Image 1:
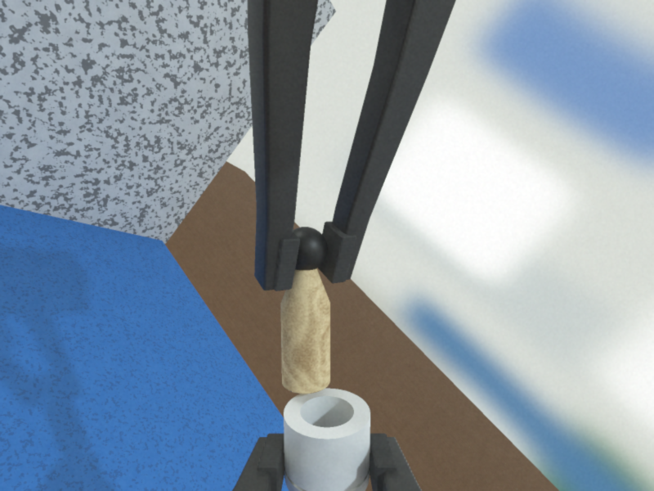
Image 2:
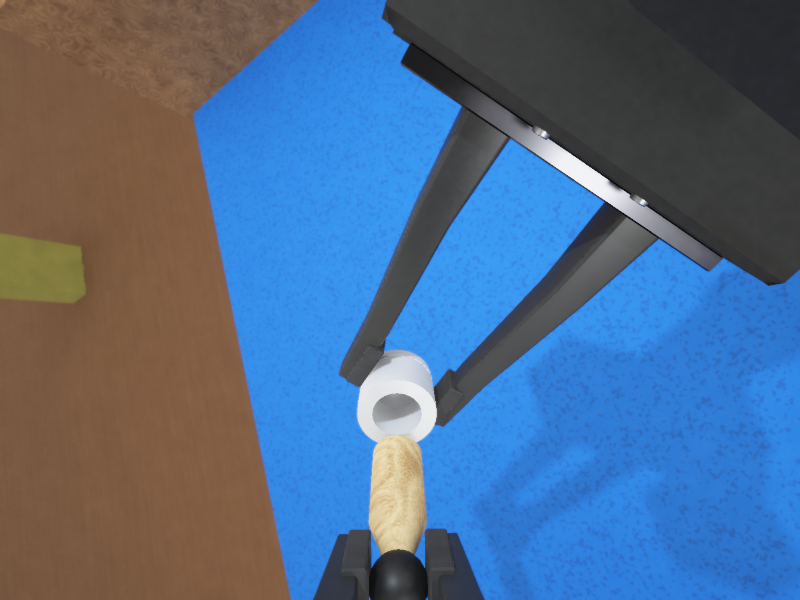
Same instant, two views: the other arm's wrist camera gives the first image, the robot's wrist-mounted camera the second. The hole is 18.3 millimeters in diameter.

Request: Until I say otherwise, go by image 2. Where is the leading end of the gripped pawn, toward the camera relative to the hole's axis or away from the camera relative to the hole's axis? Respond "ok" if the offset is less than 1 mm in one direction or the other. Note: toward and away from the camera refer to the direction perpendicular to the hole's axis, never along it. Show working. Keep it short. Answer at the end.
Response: Image 2: leading end at (397, 453), hole at (396, 414)
Image 1: leading end at (306, 381), hole at (327, 410)
Let g be the gap along the axis, d the offset away from image 2's camera, and s the offset to the right in image 2
s ≈ 0.0 mm
In image 2 it looks 14.2 mm out along the axis: 0.59 g + 0.81 d = 14.2
In image 1 it looks 9.7 mm out along the axis: 0.85 g + 0.45 d - 0.27 s = 9.7
Solving: g = 3.5 mm, d = 15.0 mm
So: away
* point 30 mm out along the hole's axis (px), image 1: (327, 324)
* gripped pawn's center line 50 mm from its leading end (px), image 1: (305, 248)
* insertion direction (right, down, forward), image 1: [0.00, 0.99, 0.12]
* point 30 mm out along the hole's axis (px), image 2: (397, 474)
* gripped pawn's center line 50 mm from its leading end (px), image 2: (398, 584)
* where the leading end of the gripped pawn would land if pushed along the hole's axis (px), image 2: (397, 447)
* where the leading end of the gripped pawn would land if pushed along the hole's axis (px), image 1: (306, 390)
